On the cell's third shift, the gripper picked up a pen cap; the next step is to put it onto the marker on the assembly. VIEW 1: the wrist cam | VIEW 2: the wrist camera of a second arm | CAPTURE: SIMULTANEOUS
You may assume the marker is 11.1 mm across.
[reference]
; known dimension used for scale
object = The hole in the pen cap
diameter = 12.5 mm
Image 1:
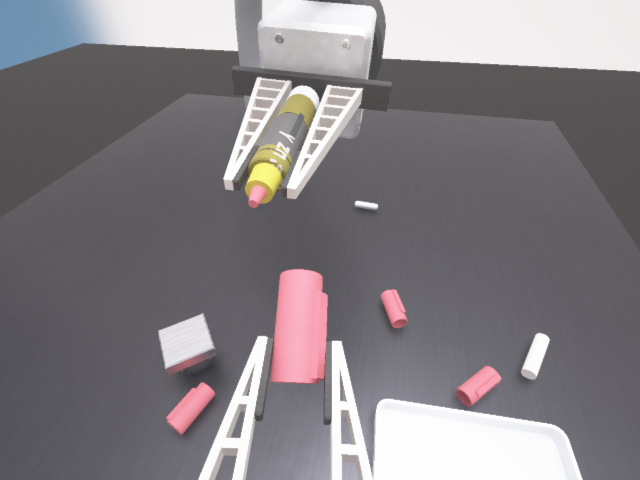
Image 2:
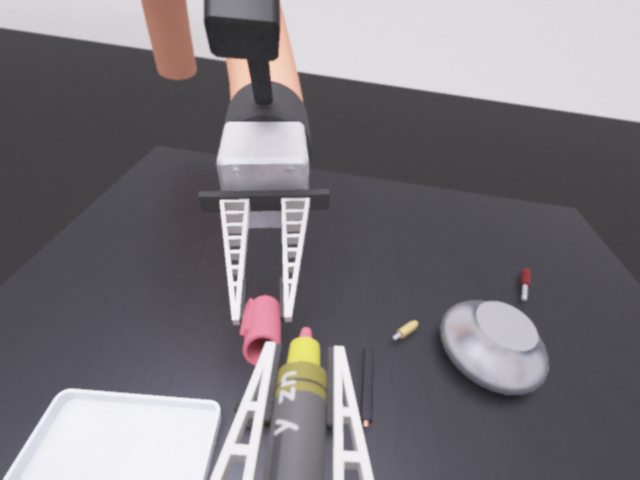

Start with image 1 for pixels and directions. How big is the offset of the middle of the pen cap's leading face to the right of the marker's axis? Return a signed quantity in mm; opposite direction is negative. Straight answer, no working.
24.6

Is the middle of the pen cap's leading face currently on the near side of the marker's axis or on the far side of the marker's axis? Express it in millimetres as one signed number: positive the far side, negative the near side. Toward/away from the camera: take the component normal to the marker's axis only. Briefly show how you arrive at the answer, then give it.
Image 1: leading end at [301, 276], marker at [253, 203]
Image 2: leading end at [262, 350], marker at [306, 330]
Let g be the gap along the axis, d the offset away from image 1's camera, and s the offset to the right in image 1
s ≈ 24.6 mm
In image 1 it looks 15.8 mm out along the axis: 0.69 g + 0.72 d - 0.11 s = 15.8
In image 2 it looks -9.5 mm out along the axis: 0.79 g - 0.58 d - 0.19 s = -9.5
Solving: g = 7.5 mm, d = 18.5 mm
=> 18.5

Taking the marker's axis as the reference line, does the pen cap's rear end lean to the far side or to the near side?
far side
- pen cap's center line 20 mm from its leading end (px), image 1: [297, 331]
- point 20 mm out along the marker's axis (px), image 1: [232, 245]
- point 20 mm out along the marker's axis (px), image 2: [309, 289]
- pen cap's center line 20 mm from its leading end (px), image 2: [263, 325]
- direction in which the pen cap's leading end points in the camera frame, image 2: [0.12, 0.28, -0.95]
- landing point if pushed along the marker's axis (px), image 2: [258, 366]
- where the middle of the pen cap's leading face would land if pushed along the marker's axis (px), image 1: [305, 261]
